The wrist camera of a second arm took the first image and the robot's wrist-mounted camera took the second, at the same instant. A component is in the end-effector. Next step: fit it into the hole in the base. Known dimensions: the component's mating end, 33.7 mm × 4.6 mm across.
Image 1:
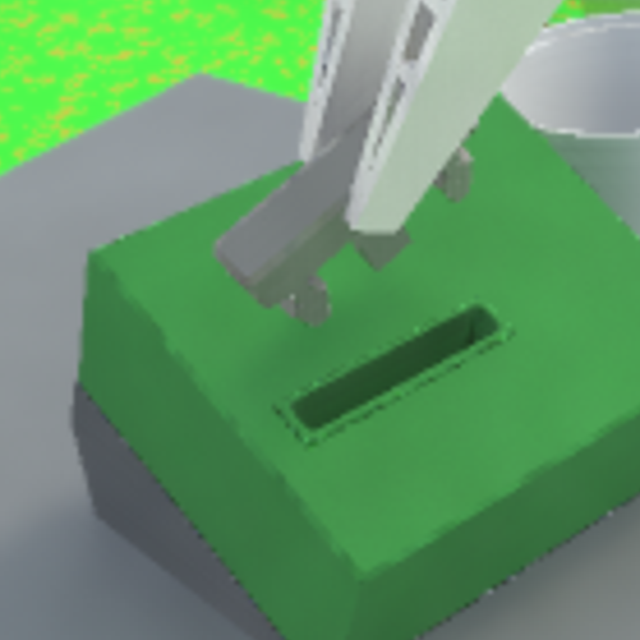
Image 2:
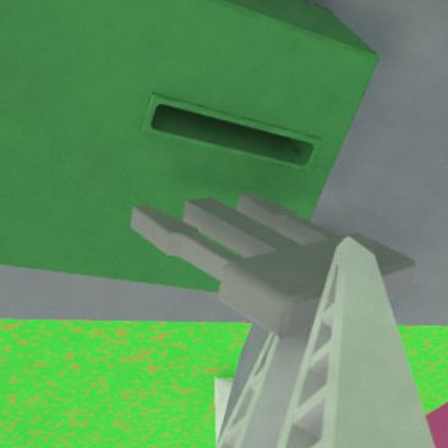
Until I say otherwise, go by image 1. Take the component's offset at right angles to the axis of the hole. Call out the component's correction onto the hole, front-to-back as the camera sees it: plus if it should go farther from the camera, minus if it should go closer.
-13.9 mm
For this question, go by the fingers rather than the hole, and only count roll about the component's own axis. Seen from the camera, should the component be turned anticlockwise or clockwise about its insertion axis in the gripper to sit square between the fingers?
Clockwise
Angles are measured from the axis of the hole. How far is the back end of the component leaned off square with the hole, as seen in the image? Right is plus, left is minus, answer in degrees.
-9°
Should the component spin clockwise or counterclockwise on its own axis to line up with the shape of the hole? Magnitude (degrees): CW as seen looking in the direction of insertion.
clockwise, 5 degrees
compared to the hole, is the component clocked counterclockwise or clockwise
counterclockwise
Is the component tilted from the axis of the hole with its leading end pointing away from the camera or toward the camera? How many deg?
away, 28 degrees
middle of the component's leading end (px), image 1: [384, 247]
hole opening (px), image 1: [398, 365]
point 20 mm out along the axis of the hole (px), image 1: [421, 281]
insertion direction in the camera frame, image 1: [-0.31, 0.63, 0.71]
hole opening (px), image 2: [236, 136]
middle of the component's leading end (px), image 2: [195, 208]
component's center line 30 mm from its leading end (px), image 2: [303, 267]
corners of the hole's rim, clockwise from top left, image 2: [157, 102], [315, 144], [306, 166], [149, 128]
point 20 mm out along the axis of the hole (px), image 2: [261, 182]
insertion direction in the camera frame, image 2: [-0.39, -0.55, 0.74]
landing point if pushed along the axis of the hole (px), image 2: [187, 188]
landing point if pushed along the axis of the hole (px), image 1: [375, 282]
